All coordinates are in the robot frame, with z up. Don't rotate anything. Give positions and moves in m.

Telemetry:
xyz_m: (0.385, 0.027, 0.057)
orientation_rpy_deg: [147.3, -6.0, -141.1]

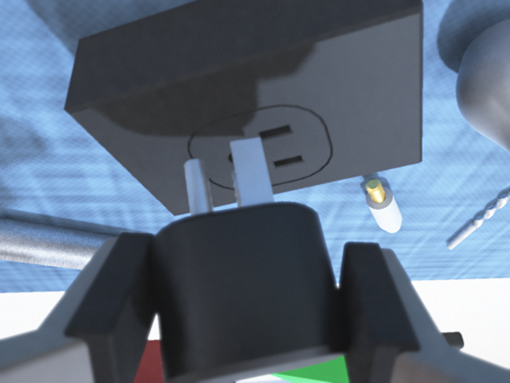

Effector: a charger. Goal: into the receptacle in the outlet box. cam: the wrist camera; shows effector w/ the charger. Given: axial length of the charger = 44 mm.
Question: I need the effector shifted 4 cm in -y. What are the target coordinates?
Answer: (0.385, -0.013, 0.057)
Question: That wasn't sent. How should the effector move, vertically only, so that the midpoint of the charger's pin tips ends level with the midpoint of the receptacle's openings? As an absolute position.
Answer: (0.385, 0.027, 0.049)
